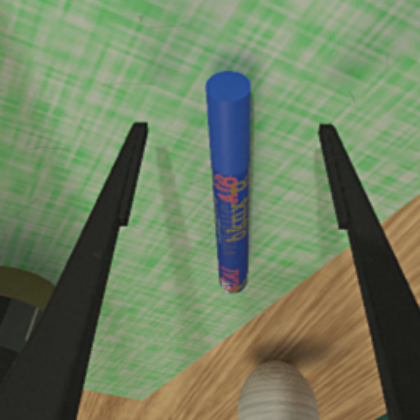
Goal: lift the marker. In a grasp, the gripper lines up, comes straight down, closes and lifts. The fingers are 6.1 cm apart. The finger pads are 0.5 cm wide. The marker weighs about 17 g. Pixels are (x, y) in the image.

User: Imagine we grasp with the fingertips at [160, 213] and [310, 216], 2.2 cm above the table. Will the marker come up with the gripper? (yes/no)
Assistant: no
